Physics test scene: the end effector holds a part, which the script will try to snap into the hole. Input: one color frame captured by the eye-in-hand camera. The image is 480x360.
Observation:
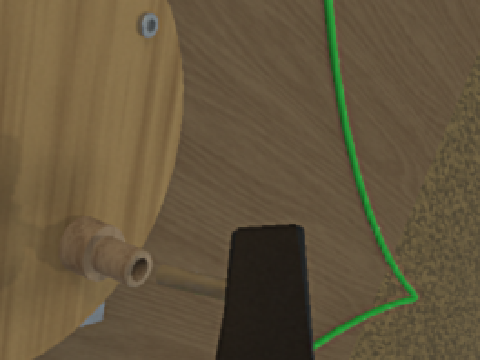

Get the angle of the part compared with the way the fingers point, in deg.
58
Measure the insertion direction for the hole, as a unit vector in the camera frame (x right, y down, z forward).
[-0.81, -0.32, 0.48]
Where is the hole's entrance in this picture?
(139, 269)
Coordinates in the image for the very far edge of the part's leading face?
(168, 277)
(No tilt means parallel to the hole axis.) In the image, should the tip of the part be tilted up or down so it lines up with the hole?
up
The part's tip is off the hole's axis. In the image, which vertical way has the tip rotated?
Down
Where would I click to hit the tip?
(162, 275)
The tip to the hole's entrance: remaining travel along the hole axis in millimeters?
5.6 mm
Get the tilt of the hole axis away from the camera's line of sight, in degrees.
53
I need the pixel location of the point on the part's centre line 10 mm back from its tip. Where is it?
(204, 285)
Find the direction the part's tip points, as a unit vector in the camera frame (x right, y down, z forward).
[-0.85, -0.18, 0.49]
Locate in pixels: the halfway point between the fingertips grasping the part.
(272, 285)
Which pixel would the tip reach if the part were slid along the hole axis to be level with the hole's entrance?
(141, 265)
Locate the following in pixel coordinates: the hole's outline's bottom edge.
(134, 281)
